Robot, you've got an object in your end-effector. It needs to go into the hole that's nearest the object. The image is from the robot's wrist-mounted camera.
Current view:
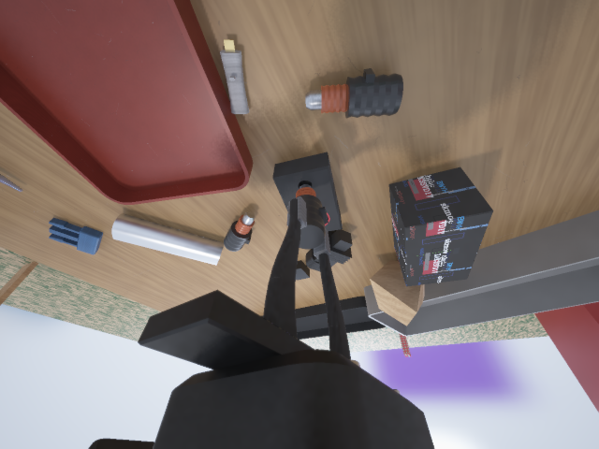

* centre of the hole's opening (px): x=305, y=186
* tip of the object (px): x=305, y=188
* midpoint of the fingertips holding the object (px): x=309, y=217
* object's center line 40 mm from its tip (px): x=307, y=227
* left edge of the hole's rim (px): x=298, y=186
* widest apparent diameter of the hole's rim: 14 px
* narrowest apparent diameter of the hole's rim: 11 px
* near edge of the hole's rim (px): x=305, y=180
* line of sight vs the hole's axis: 39°
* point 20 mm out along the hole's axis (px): x=305, y=206
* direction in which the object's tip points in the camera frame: [0.00, -0.66, 0.75]
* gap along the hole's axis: 2 mm
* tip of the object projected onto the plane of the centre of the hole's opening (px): x=305, y=186

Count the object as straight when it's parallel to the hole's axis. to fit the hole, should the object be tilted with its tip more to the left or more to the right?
right

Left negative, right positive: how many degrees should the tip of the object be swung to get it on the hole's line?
2°

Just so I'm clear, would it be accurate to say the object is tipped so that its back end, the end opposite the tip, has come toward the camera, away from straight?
Yes
